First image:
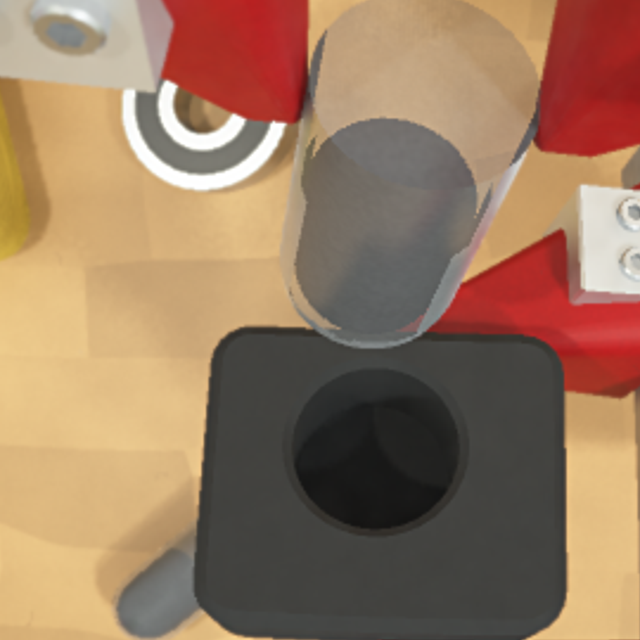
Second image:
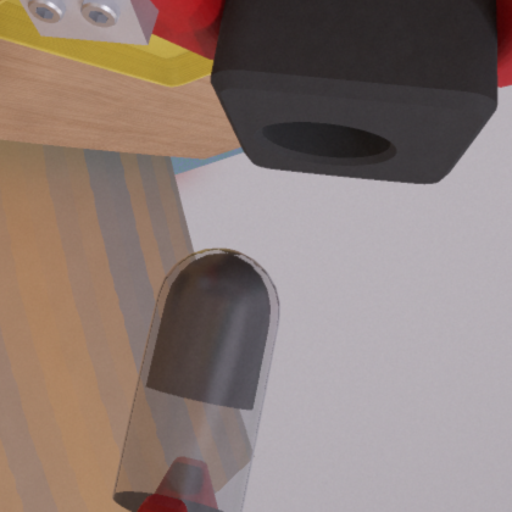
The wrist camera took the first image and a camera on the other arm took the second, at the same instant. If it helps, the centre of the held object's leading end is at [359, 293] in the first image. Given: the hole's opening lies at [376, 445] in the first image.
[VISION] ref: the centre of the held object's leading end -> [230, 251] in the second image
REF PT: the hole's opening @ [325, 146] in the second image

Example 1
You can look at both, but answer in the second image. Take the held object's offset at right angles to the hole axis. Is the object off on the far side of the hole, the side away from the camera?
Yes

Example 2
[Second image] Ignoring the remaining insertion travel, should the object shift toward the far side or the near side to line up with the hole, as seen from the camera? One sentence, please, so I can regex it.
It should shift toward the near side.

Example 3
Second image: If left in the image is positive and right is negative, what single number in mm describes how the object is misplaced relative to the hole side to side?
+14 mm

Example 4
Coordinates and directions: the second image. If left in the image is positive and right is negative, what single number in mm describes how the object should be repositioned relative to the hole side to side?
-14 mm

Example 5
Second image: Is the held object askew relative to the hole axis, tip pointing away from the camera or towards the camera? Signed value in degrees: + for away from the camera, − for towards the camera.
6.5

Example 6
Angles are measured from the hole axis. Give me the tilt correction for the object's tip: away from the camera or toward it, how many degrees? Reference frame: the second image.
Toward the camera, 6.5°

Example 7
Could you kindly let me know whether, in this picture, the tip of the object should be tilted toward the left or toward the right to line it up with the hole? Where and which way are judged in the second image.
The tip should be tilted toward the left.
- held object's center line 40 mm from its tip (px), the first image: [415, 121]
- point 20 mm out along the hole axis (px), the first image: [380, 405]
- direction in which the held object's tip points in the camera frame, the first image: [-0.11, 0.51, 0.85]
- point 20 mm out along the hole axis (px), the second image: [311, 260]
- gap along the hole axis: 20 mm
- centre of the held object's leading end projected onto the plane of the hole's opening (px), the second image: [247, 142]
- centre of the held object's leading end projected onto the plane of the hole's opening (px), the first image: [357, 345]
